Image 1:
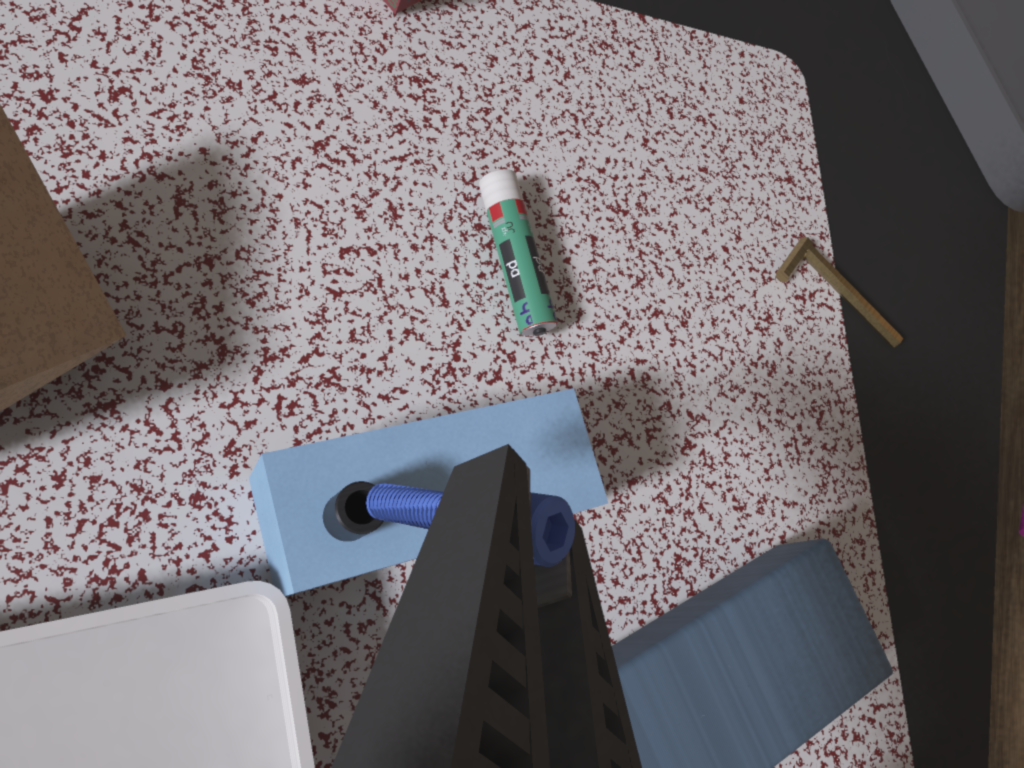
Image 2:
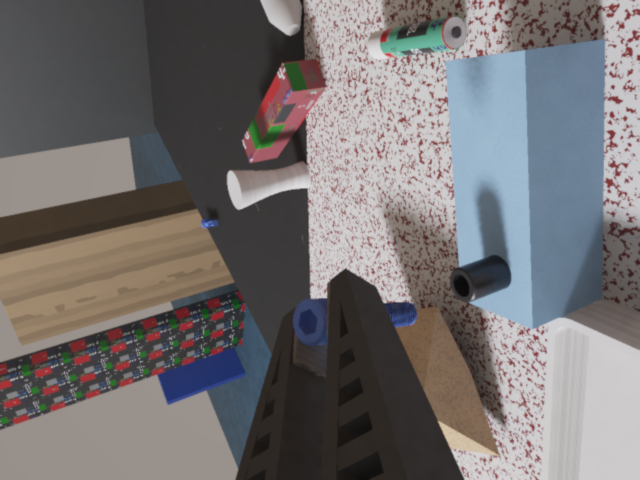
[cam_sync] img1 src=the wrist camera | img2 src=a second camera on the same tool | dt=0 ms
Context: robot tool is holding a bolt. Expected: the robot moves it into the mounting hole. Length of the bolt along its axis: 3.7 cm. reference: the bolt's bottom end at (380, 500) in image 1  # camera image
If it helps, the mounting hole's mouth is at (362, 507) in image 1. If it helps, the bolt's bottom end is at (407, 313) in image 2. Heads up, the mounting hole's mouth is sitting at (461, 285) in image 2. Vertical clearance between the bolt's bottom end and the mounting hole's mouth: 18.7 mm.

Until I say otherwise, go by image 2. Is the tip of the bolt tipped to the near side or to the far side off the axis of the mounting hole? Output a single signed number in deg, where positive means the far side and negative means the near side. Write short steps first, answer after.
If it were straight, the bolt would be seen about 59° from end-on
It's seen about 32° from end-on
Its back end leans 59 - 32 = 27° to the near side, so its tip points to the far side
Final answer: 27

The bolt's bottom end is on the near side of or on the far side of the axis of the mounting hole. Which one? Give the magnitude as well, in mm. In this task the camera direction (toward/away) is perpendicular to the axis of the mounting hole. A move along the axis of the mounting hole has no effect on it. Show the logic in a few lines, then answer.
Image 2: tip at (407, 313), mounting hole at (461, 285)
Image 1: tip at (380, 500), mounting hole at (362, 507)
Let g be the gap along the axis, d the offset away from image 2's camera, and s the offset downward in image 2
s ≈ 1.8 mm
In image 2 it looks 14.7 mm out along the axis: 0.8 g + 0.6 d = 14.7
In image 1 it looks 0.8 mm across the axis (down is positive): -0.98 d + 0.18 s = 0.8
Solving: g = 18.7 mm, d = -0.5 mm
Final answer: near side, 0.5 mm

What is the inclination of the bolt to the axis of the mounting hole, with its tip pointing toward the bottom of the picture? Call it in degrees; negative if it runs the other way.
8

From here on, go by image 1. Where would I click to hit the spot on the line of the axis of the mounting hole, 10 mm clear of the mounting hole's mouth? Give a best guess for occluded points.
(374, 499)

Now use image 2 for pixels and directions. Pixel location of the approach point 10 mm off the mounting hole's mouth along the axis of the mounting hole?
(431, 296)

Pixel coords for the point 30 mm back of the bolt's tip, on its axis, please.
(329, 320)

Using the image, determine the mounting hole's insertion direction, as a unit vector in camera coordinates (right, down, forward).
[0.87, -0.24, 0.42]

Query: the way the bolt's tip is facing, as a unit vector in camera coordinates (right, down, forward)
[0.66, 0.07, 0.75]

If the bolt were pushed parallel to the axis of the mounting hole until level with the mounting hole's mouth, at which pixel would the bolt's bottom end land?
(465, 291)

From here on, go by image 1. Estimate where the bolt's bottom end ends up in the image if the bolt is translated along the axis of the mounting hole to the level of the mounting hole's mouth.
(356, 515)
